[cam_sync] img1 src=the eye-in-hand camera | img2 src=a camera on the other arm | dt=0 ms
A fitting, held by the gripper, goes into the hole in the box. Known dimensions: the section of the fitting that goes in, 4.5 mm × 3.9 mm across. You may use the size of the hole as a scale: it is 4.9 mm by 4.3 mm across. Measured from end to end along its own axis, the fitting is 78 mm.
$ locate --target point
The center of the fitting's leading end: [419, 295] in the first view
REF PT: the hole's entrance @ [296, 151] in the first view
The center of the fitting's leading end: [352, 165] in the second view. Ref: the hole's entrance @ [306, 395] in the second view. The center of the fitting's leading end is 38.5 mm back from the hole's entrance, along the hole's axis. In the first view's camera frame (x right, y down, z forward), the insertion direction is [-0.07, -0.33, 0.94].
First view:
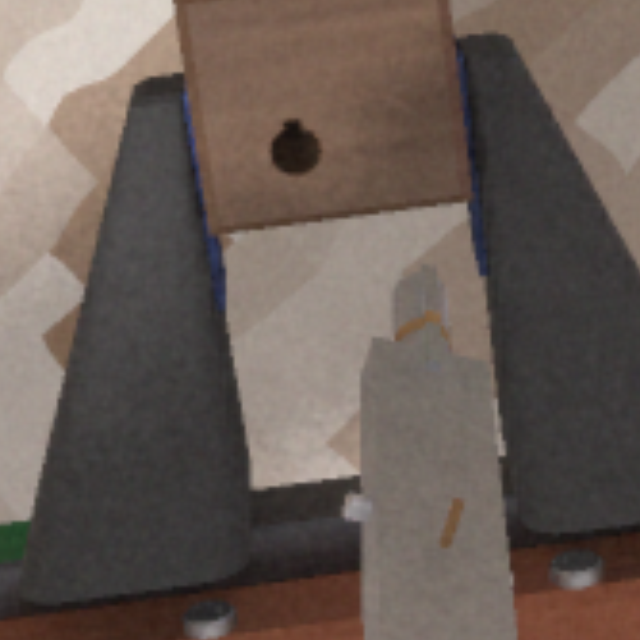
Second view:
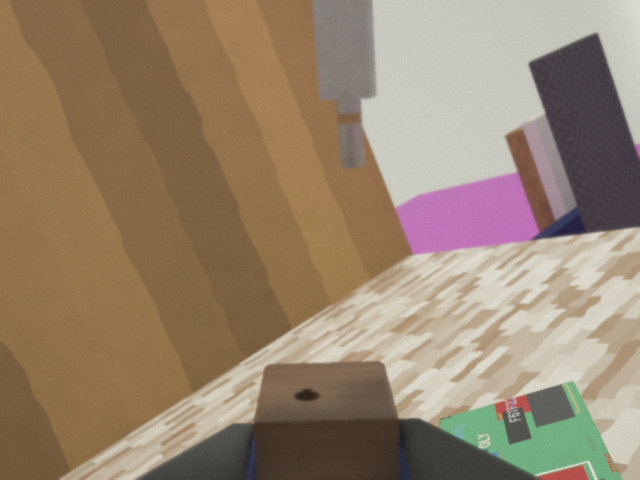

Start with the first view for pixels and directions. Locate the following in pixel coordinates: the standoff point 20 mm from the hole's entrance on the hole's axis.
[299, 228]
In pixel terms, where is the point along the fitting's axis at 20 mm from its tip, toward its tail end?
[428, 445]
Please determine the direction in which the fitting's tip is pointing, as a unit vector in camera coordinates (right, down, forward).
[-0.04, -0.46, 0.89]
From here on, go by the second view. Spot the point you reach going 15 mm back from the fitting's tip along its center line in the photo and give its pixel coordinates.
[346, 67]
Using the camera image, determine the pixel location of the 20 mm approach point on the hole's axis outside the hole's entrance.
[303, 281]
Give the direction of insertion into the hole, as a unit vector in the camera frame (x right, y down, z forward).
[0.03, 0.98, 0.20]
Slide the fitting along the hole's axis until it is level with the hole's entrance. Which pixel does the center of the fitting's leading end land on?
[356, 392]
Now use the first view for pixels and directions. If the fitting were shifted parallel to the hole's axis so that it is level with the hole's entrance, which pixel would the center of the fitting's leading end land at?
[392, 135]
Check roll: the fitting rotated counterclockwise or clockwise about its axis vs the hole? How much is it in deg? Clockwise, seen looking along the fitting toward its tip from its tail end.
Clockwise, 22°
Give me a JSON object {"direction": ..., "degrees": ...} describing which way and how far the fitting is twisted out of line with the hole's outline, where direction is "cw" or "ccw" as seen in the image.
{"direction": "cw", "degrees": 22}
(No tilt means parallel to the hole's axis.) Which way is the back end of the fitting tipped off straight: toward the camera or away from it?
The back end is tipped away from the camera.
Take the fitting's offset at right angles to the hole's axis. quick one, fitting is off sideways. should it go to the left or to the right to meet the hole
to the left
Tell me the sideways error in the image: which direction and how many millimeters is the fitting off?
Right, 8.4 mm
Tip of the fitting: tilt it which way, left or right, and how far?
3° to the left
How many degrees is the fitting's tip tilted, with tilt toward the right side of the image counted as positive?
3°
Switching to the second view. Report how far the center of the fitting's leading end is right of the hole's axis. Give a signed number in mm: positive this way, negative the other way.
8.4
